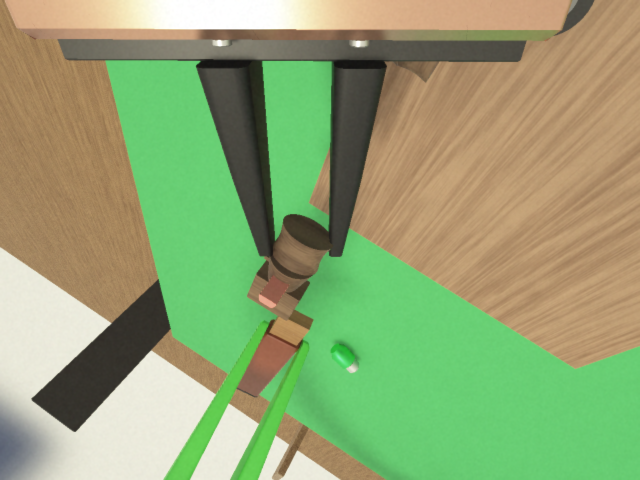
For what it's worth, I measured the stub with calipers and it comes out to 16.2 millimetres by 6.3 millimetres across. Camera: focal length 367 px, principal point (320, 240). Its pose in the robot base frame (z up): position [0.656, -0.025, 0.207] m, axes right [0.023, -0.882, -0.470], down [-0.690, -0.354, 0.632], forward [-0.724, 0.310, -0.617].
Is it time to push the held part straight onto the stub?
No. Tilt the held part's tail end 4 degrees down in the image, pivoting on its leading end. Roll it 6 degrees counterclockwise, as seen from its tail end. Shift the held part 15.2 mm right and 1.6 mm down in the image. Then slide it straight on.

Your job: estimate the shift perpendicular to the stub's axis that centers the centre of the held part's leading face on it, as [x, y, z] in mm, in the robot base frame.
[-5.0, -13.2, -5.8]

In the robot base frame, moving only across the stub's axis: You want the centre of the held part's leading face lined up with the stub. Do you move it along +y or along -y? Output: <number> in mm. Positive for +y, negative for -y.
-13.2

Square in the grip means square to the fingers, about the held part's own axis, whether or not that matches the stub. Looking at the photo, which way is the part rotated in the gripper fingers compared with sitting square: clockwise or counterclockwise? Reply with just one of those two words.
clockwise

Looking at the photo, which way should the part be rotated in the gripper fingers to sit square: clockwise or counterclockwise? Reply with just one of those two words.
counterclockwise

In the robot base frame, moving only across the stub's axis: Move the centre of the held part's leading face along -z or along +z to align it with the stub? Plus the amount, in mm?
5.8 mm -z

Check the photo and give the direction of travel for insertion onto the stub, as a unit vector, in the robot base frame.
[-0.94, 0.33, 0.06]

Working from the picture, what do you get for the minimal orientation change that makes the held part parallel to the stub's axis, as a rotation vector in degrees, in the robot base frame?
[-1, -4, -1]

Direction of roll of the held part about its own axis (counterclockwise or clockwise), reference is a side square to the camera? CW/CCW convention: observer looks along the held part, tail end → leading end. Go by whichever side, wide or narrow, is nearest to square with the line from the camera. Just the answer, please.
clockwise
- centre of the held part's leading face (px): (272, 300)
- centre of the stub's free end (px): (297, 317)
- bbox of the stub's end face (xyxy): [279, 304, 313, 330]
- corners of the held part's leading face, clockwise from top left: (258, 279), (297, 303), (286, 321), (245, 296)
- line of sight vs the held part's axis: 34 degrees
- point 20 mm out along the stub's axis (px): (310, 299)
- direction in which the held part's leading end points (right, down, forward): [-0.36, 0.62, 0.70]
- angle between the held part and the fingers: 23 degrees
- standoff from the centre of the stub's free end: 10.1 mm
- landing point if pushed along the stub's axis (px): (267, 309)
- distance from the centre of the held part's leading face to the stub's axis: 15.2 mm
